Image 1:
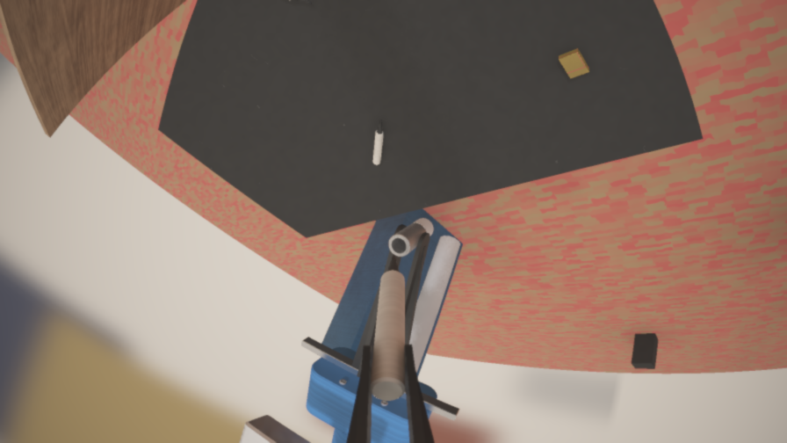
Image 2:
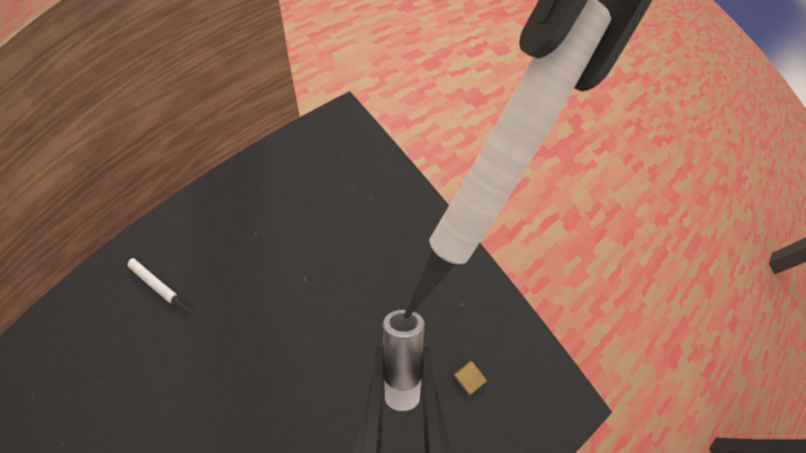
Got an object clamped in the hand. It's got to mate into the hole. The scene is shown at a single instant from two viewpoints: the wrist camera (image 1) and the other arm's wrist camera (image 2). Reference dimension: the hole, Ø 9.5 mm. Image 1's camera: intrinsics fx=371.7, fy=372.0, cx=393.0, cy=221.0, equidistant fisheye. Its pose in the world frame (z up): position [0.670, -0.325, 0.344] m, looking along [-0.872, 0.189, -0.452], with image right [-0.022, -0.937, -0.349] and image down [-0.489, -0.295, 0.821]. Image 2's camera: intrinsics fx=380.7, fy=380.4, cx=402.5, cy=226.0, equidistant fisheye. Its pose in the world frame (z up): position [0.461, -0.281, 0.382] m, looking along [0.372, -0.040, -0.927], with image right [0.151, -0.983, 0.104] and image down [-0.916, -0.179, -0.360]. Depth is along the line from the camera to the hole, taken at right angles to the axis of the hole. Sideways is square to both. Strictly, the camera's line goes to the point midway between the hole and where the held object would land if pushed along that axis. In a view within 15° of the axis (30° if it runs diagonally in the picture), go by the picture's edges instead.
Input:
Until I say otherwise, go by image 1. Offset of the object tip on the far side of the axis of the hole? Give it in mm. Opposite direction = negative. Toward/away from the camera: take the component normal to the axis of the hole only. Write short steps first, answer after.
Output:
Image 1: leading end at (393, 256), hole at (398, 245)
Image 2: leading end at (406, 316), hole at (403, 322)
Let g be the gap along the axis, d the offset away from image 1's camera, and s the offset downward in image 1
s ≈ 3.2 mm
In image 1 it looks 5.7 mm out along the axis: 0.51 g + 0.86 d - 0.01 s = 5.7
In image 2 it looks 1.8 mm out along the axis: 0.75 g - 0.52 d - 0.4 s = 1.8
Solving: g = 6.2 mm, d = 3.0 mm
=> 3.0

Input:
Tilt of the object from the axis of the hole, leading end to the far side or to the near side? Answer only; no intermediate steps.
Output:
far side

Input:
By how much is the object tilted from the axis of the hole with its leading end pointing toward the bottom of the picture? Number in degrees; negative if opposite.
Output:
-20

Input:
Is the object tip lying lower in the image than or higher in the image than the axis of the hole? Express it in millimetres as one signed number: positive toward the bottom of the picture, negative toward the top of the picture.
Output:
3.2

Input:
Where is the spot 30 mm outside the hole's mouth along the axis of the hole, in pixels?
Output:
(374, 263)

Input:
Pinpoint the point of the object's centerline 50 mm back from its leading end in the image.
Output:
(391, 307)

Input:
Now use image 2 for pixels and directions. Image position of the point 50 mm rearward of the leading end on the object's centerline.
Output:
(492, 178)

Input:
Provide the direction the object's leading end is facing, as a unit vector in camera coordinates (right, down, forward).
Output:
[-0.43, 0.79, 0.43]

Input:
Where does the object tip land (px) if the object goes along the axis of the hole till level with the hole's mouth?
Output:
(405, 331)

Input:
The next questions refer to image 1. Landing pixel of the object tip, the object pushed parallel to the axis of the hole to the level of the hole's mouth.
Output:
(398, 253)

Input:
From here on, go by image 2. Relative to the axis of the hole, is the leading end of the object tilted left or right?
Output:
left
